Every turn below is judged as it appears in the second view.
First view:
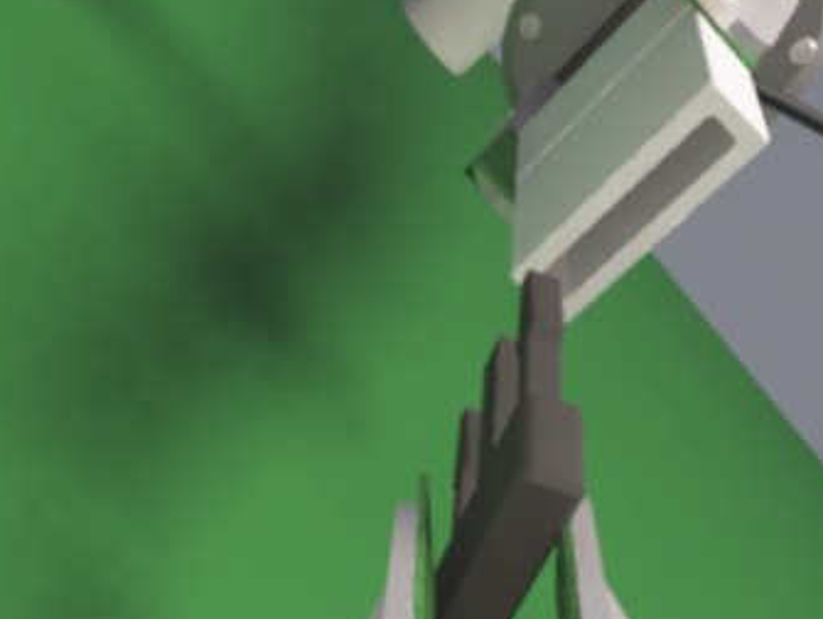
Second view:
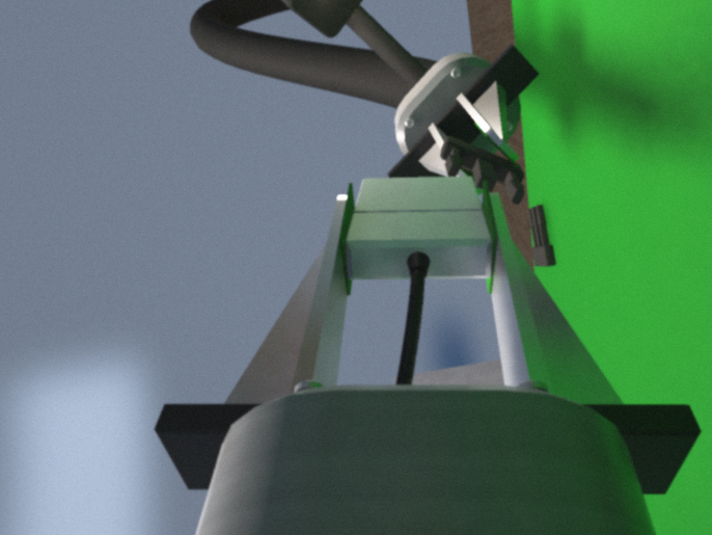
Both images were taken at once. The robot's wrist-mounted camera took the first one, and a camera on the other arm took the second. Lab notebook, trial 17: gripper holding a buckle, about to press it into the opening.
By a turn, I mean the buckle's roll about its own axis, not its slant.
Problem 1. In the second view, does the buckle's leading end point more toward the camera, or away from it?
toward
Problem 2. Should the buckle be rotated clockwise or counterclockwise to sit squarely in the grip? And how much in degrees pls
clockwise, 21.7°
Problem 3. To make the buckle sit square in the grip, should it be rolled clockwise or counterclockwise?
clockwise
